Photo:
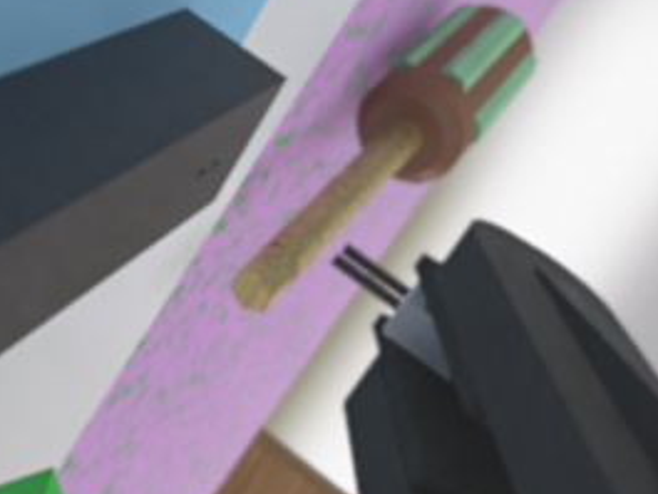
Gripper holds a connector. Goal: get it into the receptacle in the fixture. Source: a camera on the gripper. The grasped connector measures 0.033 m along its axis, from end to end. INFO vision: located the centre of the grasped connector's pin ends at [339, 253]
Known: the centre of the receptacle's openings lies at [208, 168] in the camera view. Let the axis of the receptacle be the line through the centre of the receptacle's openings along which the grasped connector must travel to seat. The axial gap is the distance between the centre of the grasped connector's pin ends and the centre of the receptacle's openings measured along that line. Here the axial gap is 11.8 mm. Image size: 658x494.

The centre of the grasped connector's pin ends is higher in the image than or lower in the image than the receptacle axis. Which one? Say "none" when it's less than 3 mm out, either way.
none
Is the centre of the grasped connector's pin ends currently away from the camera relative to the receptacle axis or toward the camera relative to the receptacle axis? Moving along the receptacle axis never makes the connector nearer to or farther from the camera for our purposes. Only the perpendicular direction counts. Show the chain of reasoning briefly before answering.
Leading end at [339, 253], receptacle at [208, 168]
Gap along the axis ≈ 11.8 mm
Pushed straight in, it lands at [218, 165]
Its miss has a component of 6.4 px away from the camera
Scale that way ≈ 2.42 px/mm
Offset = 6.4 / 2.42 = 2.6 mm
Answer: away
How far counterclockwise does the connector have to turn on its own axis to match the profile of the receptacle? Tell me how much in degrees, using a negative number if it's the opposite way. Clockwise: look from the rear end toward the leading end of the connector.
0
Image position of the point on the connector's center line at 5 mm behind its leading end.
[391, 291]
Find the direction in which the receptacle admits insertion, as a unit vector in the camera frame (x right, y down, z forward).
[-0.80, -0.57, 0.20]
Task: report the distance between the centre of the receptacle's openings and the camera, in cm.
9.9 cm
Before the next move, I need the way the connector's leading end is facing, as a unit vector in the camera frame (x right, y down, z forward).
[-0.79, -0.57, 0.21]
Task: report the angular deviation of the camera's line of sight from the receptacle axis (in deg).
79°
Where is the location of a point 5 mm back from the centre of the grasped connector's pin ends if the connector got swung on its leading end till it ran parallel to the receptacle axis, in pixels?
[392, 291]
